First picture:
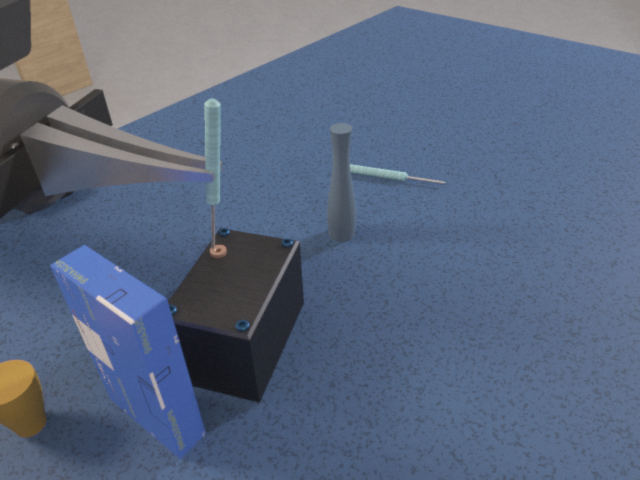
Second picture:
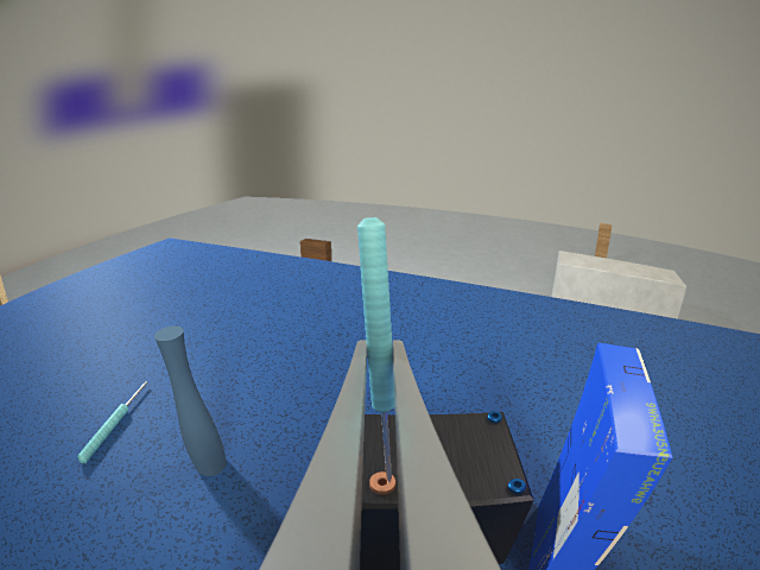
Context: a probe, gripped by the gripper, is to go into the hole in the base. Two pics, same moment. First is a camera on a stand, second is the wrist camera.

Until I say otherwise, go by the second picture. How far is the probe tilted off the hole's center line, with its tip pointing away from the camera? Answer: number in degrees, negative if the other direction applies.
-7
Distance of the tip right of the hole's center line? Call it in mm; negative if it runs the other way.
+2.3
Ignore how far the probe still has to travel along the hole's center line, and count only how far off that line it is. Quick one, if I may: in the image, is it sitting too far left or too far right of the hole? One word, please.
right
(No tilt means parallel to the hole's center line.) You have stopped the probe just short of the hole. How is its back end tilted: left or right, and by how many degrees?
Left, 4°
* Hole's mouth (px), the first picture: [218, 249]
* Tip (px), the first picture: [213, 250]
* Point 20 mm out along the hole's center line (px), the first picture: [212, 220]
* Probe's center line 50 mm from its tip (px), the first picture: [212, 170]
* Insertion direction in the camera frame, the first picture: [0.03, 0.78, 0.63]
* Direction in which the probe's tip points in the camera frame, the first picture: [-0.11, 0.79, 0.60]
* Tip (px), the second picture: [389, 483]
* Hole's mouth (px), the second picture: [382, 481]
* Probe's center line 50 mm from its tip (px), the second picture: [379, 350]
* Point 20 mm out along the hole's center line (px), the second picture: [382, 441]
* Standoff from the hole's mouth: 1.1 mm
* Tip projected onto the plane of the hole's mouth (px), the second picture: [389, 485]
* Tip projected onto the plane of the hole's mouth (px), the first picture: [213, 252]
